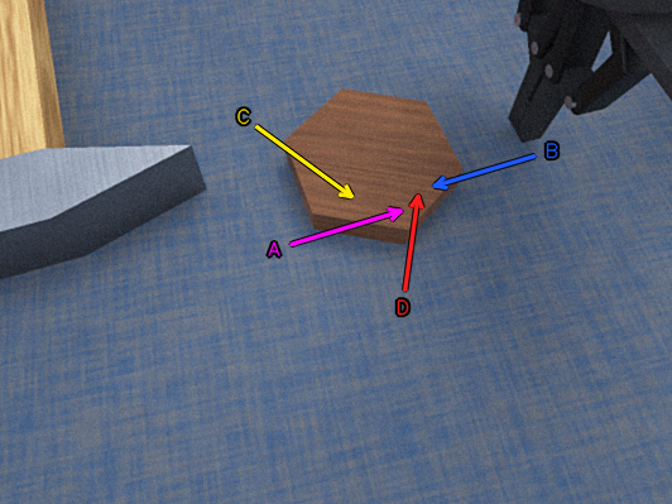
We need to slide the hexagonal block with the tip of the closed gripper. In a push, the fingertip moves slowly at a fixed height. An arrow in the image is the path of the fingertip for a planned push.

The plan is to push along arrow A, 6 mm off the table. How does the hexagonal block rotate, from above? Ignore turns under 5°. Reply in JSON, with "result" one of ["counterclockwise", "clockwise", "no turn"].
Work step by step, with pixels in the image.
The push goes from (291, 244) to (400, 211).
In the image, it goes mostly right.
The center of mass is at (371, 163).
The push's line passes below the center of mass.
Pushing right, below the center of mass, turns it counterclockwise.
Answer: {"result": "counterclockwise"}
